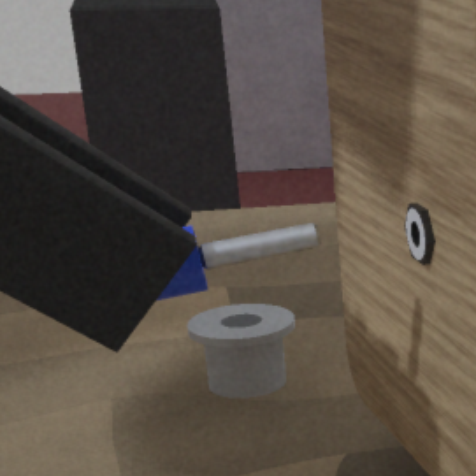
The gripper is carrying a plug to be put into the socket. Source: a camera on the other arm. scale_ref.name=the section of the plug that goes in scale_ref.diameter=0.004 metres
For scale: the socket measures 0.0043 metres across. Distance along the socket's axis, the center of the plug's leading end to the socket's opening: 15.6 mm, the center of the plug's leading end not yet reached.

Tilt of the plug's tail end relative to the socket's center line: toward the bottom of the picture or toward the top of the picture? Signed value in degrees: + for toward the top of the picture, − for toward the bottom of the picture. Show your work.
Tip at (319, 234)
10 mm back along its center line: (254, 247)
If it were straight, that would be at (254, 242)
The difference has a component of 4.7 px toward the bottom of the picture
At about 6.6 px/mm, that's 4.7 / 6.6 = 0.7 mm
Its tail end leans asin(0.7 / 10) = 4° that way, so its tip points toward the top of the picture
Answer: -4
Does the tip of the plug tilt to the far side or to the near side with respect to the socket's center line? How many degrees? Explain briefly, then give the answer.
If it were straight, the plug would be seen about 75° from end-on
It's seen about 86° from end-on
Its tail end leans 86 - 75 = 11° to the far side, so its tip points to the near side
Answer: near side, 11°
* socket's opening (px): (415, 234)
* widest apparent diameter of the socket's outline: 26 px
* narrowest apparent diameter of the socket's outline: 9 px
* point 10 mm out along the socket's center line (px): (355, 241)
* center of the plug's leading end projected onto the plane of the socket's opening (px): (414, 222)
